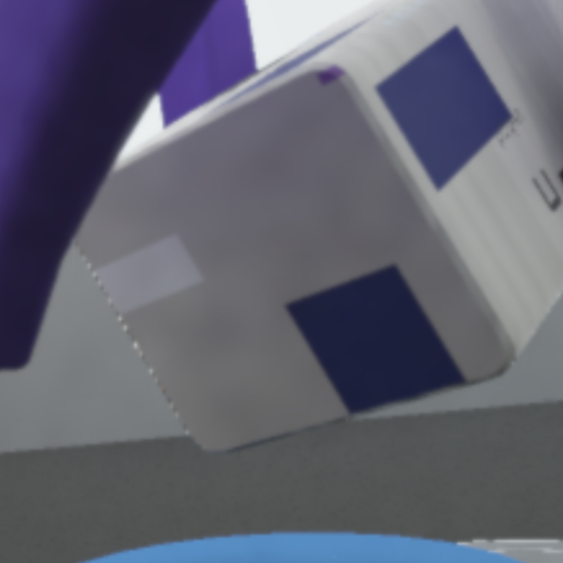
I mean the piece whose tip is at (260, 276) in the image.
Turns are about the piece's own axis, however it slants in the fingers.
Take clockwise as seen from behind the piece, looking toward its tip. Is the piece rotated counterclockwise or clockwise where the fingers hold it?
clockwise
